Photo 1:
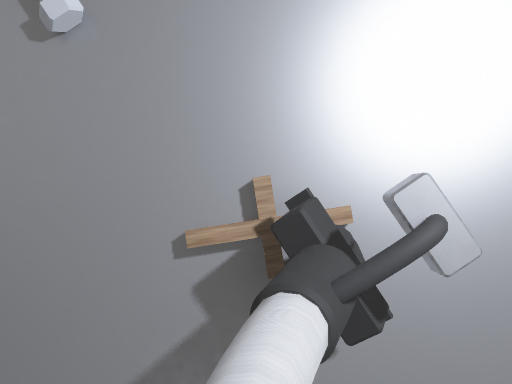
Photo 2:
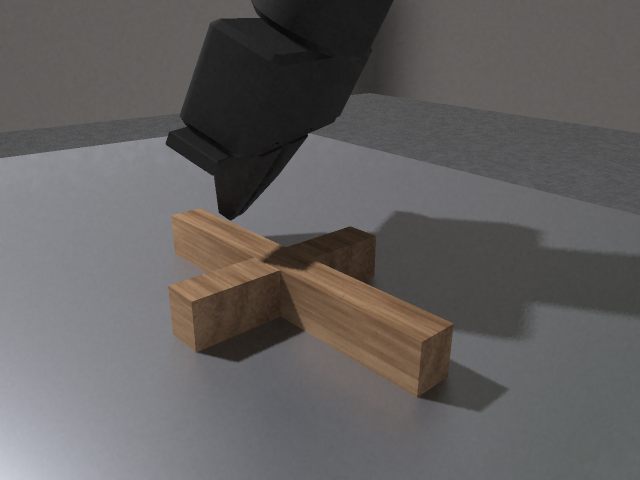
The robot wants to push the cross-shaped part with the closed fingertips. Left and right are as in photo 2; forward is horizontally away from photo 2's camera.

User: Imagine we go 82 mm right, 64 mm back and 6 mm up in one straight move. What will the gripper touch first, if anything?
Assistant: The cross-shaped part
